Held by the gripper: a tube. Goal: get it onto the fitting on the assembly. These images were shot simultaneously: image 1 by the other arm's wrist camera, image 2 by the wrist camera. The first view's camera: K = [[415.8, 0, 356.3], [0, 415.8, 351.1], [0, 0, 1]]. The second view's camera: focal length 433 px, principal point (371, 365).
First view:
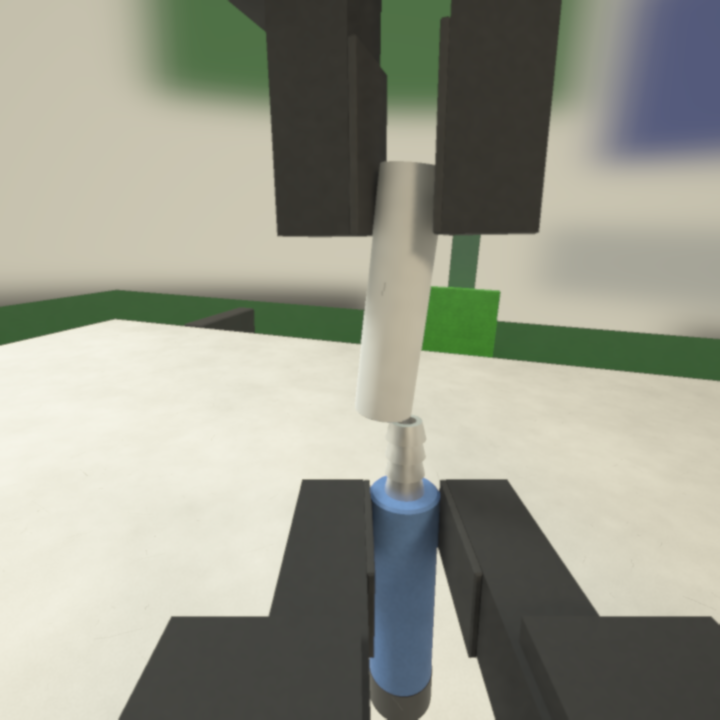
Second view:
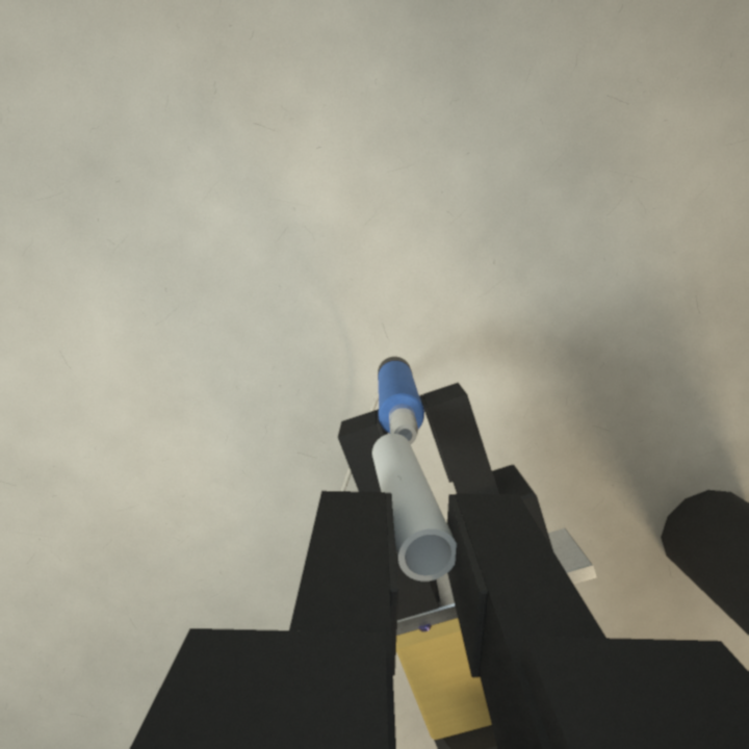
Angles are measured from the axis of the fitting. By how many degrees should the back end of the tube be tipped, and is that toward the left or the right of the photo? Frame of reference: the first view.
6°, toward the left.
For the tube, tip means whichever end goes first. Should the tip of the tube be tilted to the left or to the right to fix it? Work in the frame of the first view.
The tip should be tilted to the right.
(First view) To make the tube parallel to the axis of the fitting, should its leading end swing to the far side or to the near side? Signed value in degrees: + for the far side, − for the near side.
-2
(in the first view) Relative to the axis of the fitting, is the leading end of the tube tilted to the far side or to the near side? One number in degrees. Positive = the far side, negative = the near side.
2
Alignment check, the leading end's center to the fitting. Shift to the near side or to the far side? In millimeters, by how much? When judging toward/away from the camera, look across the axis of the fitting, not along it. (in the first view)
2.6 mm to the far side
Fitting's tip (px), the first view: (406, 420)
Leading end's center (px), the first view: (383, 410)
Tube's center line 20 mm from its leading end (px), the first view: (395, 312)
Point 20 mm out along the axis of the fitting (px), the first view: (408, 325)
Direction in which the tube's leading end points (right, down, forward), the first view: [-0.10, 0.95, 0.30]
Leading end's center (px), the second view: (392, 451)
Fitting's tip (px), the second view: (405, 435)
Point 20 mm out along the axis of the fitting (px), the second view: (410, 466)
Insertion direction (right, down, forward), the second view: [0.01, -0.24, 0.97]
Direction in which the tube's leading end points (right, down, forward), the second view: [-0.11, -0.24, 0.96]
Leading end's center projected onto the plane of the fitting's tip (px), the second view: (391, 446)
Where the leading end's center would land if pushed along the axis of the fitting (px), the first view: (382, 424)
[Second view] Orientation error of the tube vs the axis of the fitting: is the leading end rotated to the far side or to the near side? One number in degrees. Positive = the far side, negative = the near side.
-1
